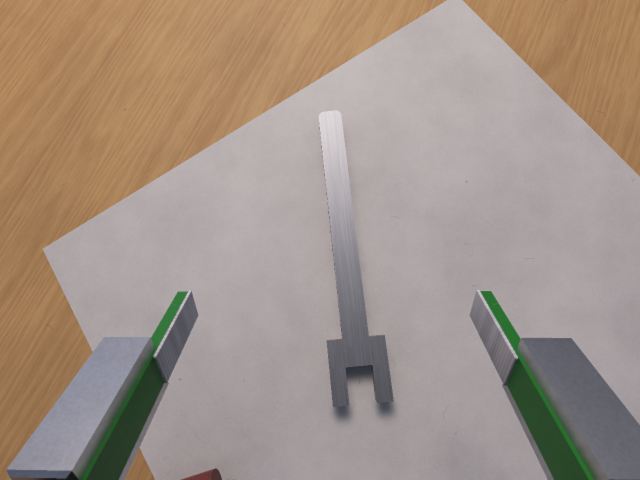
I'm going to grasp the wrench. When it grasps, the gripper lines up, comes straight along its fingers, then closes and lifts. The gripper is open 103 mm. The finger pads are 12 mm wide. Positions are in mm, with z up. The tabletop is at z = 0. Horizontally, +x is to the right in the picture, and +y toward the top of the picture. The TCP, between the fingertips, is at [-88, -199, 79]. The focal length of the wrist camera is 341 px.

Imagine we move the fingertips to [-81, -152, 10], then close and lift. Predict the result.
It's held firmly, and lifts cleanly.
